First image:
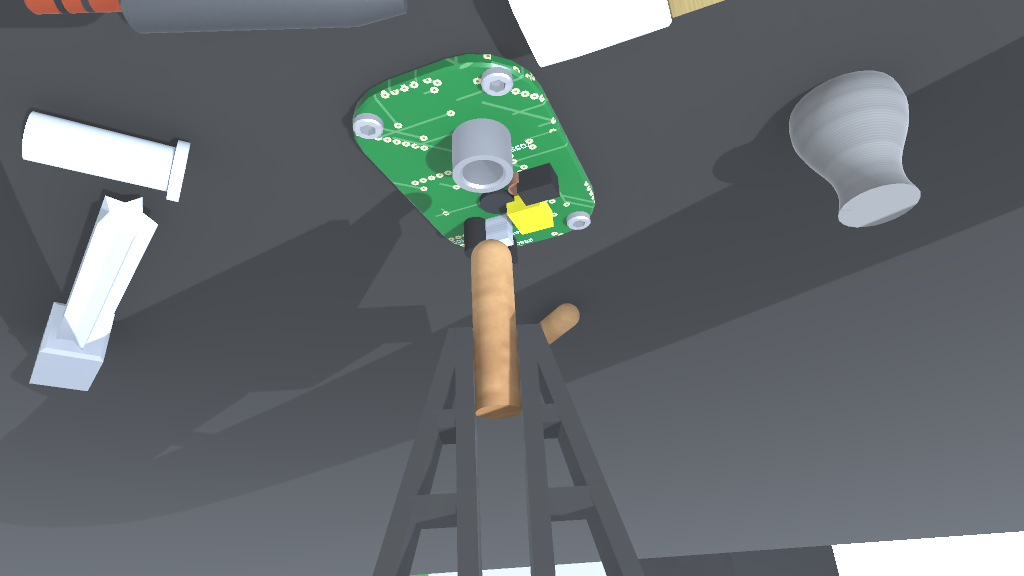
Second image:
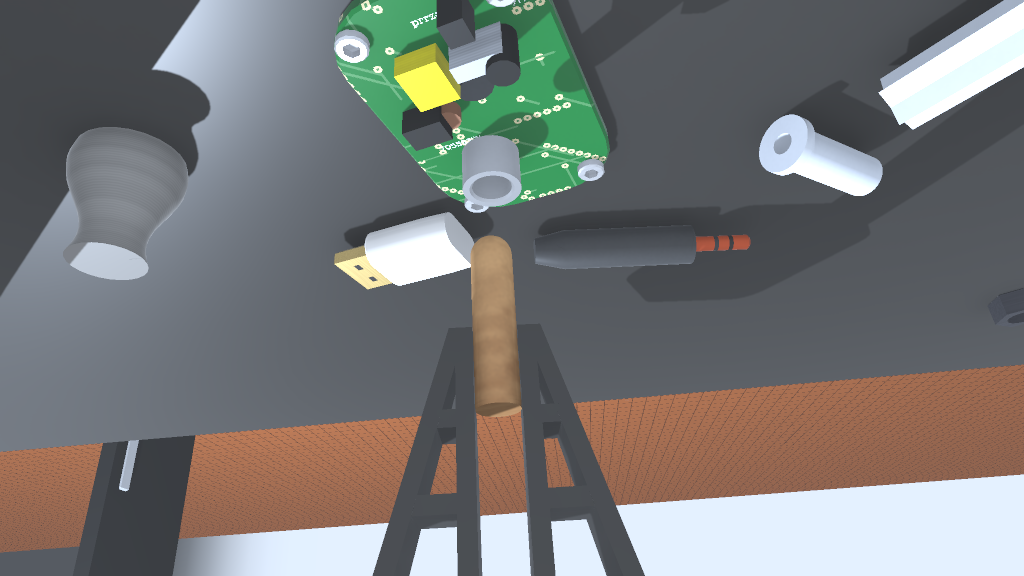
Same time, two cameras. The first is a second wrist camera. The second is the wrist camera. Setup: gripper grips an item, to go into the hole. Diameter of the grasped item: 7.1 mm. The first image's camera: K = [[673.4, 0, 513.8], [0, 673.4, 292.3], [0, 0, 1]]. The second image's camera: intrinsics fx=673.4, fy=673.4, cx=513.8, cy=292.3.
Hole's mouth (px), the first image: x=482, y=174
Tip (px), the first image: x=490, y=242
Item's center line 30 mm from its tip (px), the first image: x=498, y=407
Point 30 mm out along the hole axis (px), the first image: x=489, y=326
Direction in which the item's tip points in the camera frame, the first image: [-0.06, -0.88, 0.46]
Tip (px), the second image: x=490, y=238
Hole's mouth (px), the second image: x=492, y=189
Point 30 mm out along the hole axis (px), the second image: x=499, y=337
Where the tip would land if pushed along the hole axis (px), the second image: x=487, y=180
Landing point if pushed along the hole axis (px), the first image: x=487, y=184

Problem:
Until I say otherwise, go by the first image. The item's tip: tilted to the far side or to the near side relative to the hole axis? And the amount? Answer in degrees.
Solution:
0°

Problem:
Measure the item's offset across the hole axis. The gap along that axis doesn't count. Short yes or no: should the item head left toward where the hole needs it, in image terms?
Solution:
Yes

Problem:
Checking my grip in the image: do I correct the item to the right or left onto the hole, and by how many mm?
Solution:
Left, 0.8 mm

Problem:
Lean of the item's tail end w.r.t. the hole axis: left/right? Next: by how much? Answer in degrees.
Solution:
0°

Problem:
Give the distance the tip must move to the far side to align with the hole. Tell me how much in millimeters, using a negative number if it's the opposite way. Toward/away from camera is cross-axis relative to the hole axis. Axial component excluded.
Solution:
-2.9

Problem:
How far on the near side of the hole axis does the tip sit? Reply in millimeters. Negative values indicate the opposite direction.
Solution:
-2.9
